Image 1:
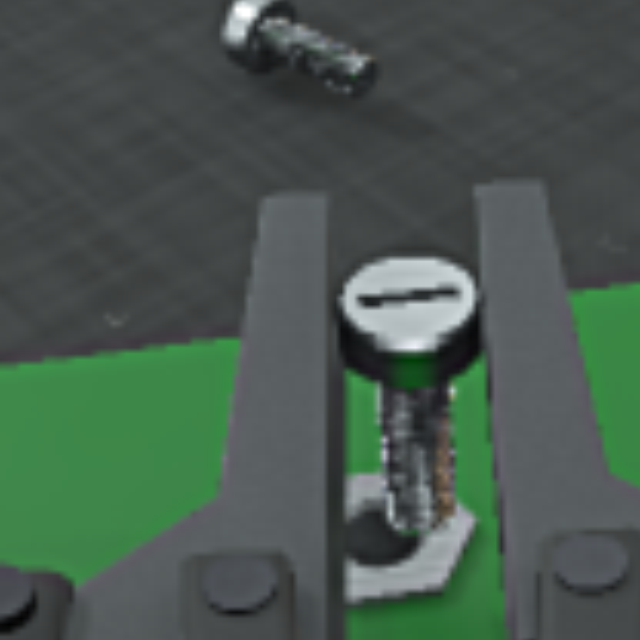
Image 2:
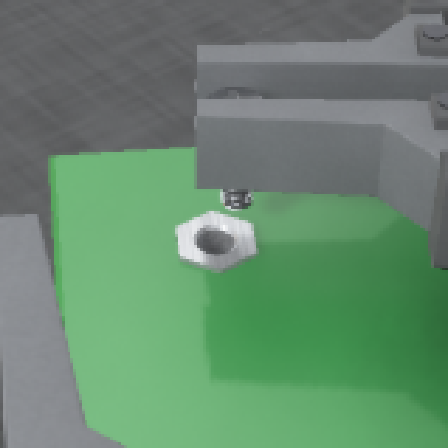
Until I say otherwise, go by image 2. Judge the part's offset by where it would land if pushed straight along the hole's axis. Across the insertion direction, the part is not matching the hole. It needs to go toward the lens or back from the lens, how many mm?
Toward the lens, 4.0 mm.
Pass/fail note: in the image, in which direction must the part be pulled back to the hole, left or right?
Left
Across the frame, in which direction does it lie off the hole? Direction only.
right
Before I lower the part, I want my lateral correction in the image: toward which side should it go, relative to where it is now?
The left.
